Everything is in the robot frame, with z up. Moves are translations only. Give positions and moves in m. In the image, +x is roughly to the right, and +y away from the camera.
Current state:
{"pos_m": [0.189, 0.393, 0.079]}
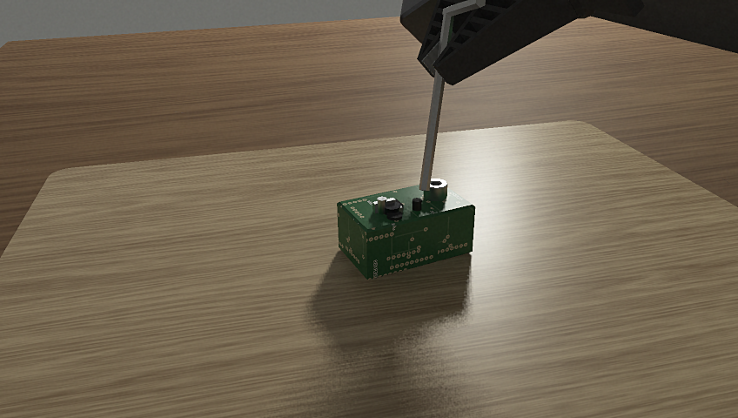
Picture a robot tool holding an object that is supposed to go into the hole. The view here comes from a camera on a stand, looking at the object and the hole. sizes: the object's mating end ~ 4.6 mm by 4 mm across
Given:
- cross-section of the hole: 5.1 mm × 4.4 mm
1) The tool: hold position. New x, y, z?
[0.189, 0.393, 0.079]
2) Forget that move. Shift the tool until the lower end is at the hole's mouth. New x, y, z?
[0.196, 0.402, 0.078]
